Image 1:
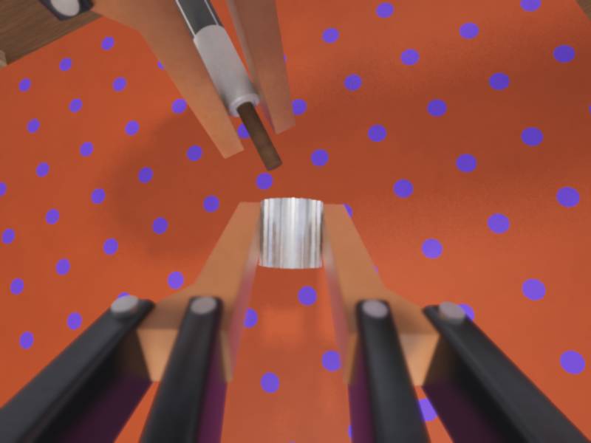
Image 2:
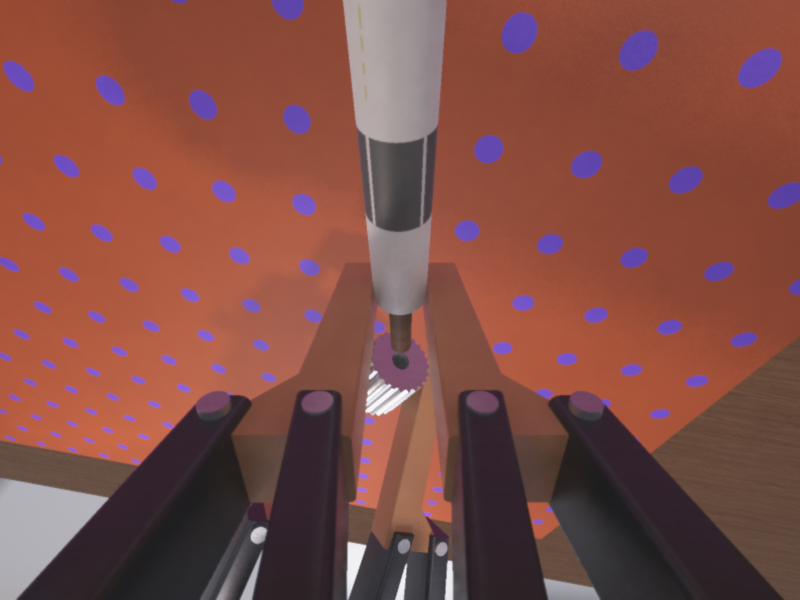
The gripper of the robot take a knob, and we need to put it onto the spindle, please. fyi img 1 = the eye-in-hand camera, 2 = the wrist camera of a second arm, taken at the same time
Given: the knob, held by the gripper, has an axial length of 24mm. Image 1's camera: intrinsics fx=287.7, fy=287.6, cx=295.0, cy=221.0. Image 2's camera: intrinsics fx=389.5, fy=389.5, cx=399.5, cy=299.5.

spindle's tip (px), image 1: [274, 166]
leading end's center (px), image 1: [292, 202]
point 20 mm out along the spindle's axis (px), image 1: [298, 213]
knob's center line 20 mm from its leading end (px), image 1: [290, 255]
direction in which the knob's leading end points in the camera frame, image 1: [0.02, -1.00, 0.07]
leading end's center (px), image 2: [400, 360]
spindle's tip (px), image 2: [401, 344]
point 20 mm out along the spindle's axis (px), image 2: [401, 372]
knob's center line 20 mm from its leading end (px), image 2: [376, 382]
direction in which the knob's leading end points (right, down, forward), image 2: [0.46, -0.53, -0.71]
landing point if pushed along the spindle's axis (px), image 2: [400, 338]
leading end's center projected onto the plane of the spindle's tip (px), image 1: [274, 168]
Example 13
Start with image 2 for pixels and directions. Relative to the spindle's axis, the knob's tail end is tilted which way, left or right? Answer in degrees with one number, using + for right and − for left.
-28
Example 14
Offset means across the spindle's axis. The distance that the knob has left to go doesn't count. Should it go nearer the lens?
Yes
